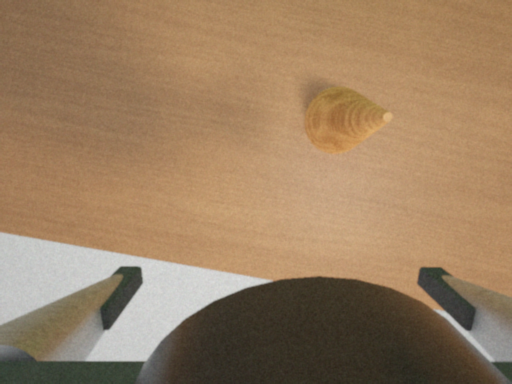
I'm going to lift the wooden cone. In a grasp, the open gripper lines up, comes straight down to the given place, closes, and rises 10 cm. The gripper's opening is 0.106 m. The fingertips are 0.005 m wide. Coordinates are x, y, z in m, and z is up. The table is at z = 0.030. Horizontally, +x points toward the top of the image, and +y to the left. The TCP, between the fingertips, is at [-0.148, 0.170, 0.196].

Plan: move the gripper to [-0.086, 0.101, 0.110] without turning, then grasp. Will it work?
Yes.
